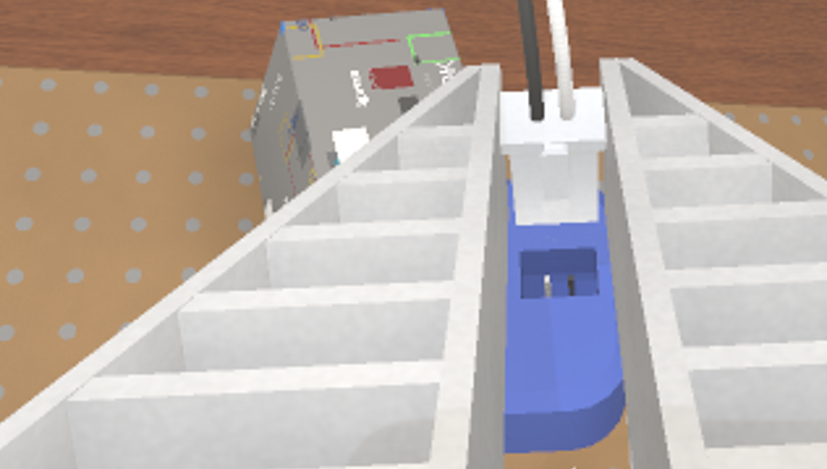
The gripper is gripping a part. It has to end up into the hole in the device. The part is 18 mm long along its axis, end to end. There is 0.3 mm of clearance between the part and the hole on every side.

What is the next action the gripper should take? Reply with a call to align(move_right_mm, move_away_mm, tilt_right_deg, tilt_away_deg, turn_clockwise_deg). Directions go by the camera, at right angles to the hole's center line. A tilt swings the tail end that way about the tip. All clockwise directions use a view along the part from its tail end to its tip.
align(-0.1, 0.0, 0, 0, 0)
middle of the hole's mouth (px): (558, 272)
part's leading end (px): (556, 201)
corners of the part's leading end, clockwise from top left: (515, 181), (594, 177), (597, 222), (516, 226)
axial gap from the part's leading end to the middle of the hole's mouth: 18 mm
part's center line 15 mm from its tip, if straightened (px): (552, 131)
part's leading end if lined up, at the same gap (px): (555, 201)
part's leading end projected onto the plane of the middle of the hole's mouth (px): (559, 272)
